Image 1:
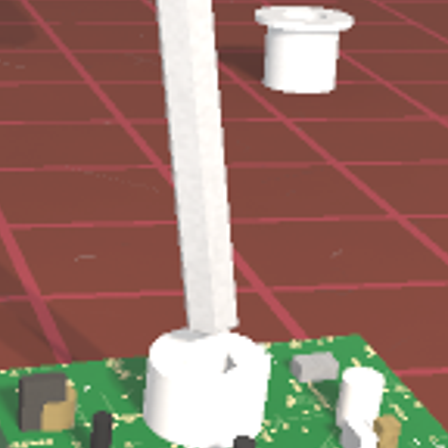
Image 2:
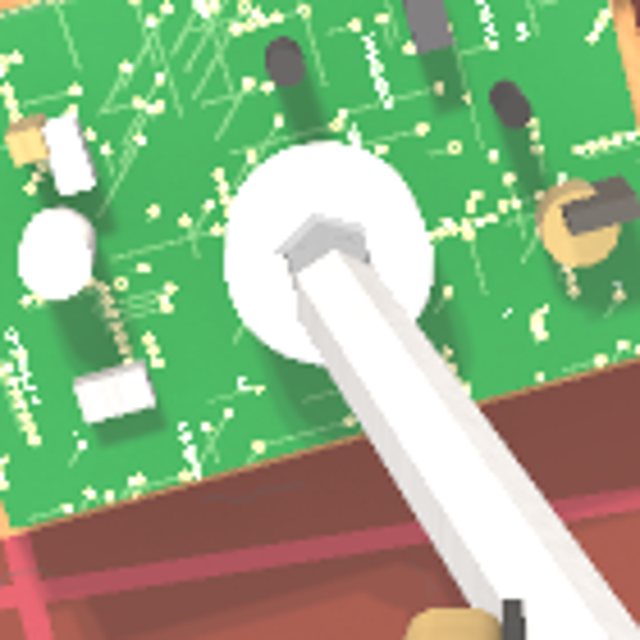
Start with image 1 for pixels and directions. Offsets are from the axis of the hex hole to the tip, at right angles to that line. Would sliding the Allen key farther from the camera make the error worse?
Yes
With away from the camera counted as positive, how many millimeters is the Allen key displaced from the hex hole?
1 mm
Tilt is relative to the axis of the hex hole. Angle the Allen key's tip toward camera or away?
away
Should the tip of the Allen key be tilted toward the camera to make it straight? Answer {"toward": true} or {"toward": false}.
{"toward": false}
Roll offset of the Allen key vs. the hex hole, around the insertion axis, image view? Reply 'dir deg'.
cw 14
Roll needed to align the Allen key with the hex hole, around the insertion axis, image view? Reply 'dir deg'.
ccw 14
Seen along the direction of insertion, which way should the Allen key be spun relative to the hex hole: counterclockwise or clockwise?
It should be spun counterclockwise.
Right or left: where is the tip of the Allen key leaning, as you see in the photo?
right
